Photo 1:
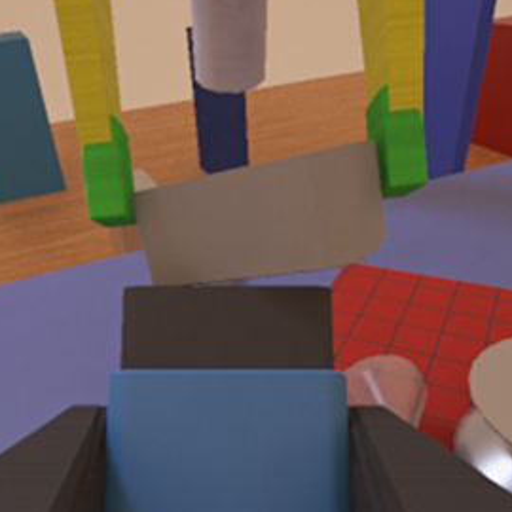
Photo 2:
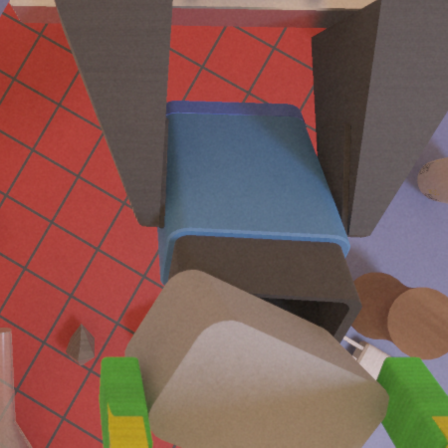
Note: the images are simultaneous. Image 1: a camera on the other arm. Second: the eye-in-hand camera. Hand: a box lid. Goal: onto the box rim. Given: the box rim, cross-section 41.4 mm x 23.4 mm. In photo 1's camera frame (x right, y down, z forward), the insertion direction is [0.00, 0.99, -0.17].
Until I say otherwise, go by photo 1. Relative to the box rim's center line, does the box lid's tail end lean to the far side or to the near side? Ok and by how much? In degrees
near side, 27°
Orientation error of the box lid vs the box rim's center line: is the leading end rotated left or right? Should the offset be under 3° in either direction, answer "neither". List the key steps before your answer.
Leading end at [267, 263]
20 mm back along its center line: [249, 167]
If it were straight, that would be at [266, 176]
The difference has a component of 17.7 px left
At about 4.69 px/mm, that's 17.7 / 4.69 = 3.8 mm
Its tail end leans asin(3.8 / 20) = 11° that way, so its leading end points right
Answer: right
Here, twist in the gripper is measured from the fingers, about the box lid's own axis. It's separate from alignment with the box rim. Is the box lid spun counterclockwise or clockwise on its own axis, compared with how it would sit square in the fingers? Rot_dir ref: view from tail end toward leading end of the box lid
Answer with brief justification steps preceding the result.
Across its leading end, its midline runs from [177, 274] to [377, 249]
Square in the fingers, that would run from [160, 285] to [375, 240]
So it's rolled about 28° clockwise
Answer: clockwise
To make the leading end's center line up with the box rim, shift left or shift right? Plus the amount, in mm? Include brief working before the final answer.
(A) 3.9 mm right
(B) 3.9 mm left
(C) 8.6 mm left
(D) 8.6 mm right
Leading end at [267, 263], box rim at [227, 300]
Gap along the axis ≈ 8.2 mm
Pushed straight on, it lands at [267, 300]
Its miss has a component of 40.3 px right
Scale that way ≈ 4.69 px/mm
Offset = 40.3 / 4.69 = 8.6 mm
Answer: C
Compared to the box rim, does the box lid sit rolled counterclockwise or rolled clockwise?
clockwise
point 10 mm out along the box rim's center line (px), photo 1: [227, 255]
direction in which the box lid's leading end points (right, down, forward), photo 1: [0.21, 0.94, 0.28]
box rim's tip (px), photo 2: [261, 321]
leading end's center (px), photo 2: [230, 350]
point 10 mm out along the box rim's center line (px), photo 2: [269, 360]
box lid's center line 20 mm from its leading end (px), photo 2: [271, 411]
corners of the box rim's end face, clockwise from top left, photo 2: [181, 289], [366, 300], [335, 351], [170, 340]
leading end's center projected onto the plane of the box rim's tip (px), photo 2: [225, 319]
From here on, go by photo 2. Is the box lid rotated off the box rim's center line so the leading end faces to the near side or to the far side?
far side
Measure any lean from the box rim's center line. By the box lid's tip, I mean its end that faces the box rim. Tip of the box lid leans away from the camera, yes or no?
Yes
